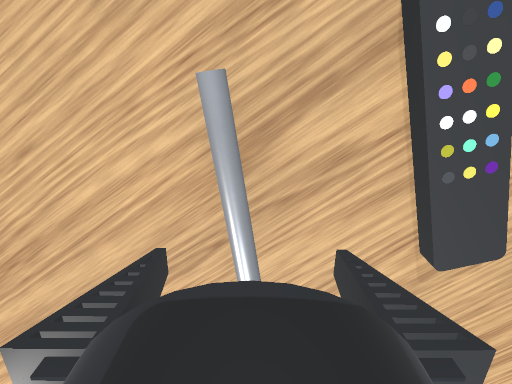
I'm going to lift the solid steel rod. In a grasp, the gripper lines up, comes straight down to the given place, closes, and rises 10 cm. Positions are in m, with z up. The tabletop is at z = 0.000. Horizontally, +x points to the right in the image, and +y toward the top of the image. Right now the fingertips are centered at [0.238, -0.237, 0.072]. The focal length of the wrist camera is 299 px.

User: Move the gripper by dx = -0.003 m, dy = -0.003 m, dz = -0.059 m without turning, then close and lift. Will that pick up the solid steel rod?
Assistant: No.

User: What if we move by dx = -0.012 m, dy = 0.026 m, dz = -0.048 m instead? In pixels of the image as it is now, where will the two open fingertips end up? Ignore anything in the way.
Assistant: [163, 169] and [294, 170]

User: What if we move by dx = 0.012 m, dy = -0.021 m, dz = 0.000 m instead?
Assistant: [198, 300] and [356, 301]

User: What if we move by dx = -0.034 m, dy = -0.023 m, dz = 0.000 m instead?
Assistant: [96, 305] and [254, 306]

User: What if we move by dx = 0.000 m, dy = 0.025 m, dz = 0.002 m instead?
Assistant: [158, 209] and [342, 211]
